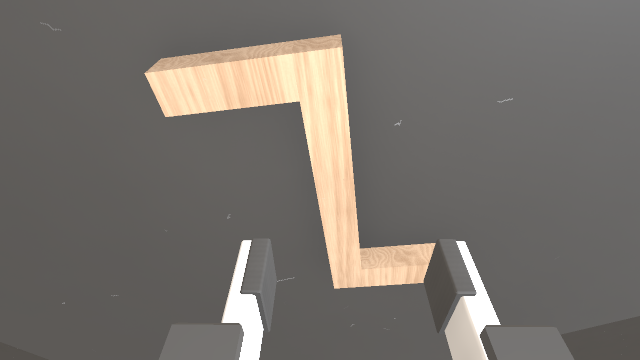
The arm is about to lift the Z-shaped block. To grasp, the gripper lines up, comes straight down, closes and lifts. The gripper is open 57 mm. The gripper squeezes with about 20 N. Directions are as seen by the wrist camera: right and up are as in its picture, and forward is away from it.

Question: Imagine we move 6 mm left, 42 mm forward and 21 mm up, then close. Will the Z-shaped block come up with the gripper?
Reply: Yes
